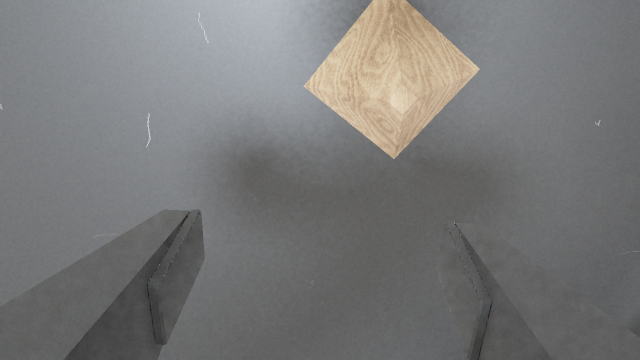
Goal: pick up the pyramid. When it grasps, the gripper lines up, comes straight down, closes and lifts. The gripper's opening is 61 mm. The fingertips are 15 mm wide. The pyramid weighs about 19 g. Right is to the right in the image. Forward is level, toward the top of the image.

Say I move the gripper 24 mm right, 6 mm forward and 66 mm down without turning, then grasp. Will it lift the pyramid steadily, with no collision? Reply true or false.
false

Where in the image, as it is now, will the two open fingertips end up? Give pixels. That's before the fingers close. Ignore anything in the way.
[308, 131] and [468, 138]
